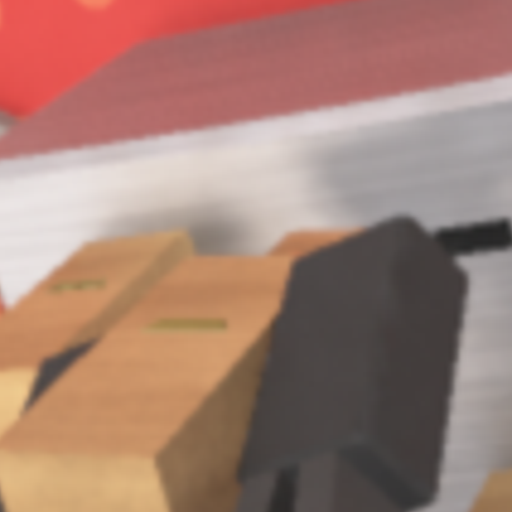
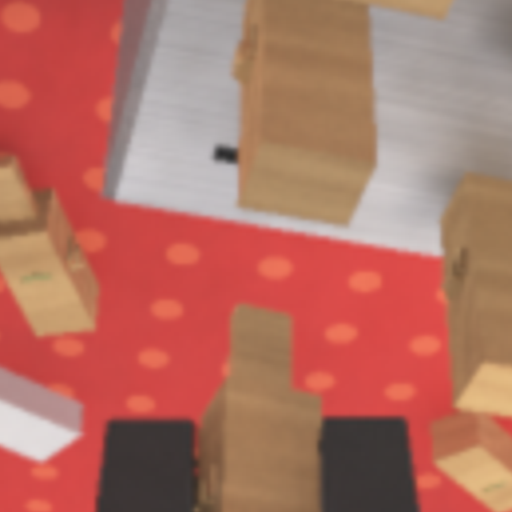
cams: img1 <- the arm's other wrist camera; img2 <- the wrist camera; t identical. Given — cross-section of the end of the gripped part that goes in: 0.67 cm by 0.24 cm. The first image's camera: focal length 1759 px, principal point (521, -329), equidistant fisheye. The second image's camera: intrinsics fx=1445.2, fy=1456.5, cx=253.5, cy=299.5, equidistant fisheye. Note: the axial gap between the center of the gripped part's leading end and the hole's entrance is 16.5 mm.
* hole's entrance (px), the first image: (475, 238)
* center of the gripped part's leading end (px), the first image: (333, 243)
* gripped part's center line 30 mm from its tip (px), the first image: (165, 438)
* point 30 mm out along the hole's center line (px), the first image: (357, 413)
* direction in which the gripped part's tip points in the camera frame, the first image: [0.25, -0.12, 0.96]
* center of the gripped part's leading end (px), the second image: (261, 314)
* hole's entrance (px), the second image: (243, 157)
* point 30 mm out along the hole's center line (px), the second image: (236, 369)
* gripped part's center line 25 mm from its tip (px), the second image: (257, 504)
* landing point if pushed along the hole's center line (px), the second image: (263, 205)
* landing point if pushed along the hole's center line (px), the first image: (400, 162)
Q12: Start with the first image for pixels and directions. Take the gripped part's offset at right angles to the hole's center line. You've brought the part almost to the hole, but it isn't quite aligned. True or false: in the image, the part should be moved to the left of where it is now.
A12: False
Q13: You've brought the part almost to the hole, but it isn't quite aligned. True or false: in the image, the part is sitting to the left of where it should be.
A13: True
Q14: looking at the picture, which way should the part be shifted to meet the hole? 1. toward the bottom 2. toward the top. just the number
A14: 1
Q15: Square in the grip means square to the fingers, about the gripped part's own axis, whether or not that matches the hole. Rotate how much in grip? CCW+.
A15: +20°
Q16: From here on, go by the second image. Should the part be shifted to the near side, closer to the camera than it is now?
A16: Yes
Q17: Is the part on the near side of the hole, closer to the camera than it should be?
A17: No
